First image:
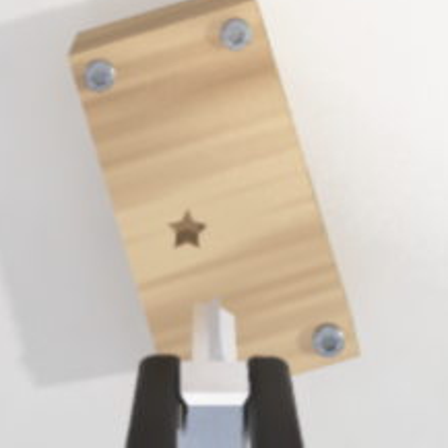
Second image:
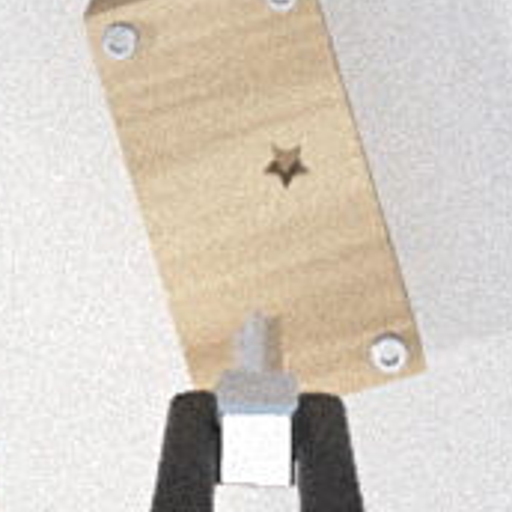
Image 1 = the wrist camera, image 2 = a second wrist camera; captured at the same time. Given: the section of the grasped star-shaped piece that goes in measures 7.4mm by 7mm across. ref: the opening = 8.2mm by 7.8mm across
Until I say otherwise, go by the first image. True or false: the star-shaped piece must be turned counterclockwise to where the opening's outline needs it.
True
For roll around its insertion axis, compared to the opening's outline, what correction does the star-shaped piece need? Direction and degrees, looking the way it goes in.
Counterclockwise 18°
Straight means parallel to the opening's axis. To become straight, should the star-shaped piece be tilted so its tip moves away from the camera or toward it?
It should be tilted so its tip moves away from the camera.
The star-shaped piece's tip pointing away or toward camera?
toward
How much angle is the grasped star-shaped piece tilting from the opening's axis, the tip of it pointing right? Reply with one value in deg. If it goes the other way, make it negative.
-1
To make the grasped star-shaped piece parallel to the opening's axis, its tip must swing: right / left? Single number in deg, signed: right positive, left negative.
+1
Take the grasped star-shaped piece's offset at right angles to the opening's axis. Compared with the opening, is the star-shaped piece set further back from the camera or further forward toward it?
Further forward
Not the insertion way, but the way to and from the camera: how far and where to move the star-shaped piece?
6.3 mm farther from the camera
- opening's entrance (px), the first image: (186, 231)
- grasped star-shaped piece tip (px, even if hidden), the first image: (210, 314)
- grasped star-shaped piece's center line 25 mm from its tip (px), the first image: (214, 414)
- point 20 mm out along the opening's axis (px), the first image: (184, 282)
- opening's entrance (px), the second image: (286, 165)
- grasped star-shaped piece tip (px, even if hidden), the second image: (259, 330)
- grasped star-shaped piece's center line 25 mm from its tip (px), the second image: (256, 432)
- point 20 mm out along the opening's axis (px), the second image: (290, 217)
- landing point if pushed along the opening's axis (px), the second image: (258, 200)
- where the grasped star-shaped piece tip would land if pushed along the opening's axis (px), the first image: (210, 201)
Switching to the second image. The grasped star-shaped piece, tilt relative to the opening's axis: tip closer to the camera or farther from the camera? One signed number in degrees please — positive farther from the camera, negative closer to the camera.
+2
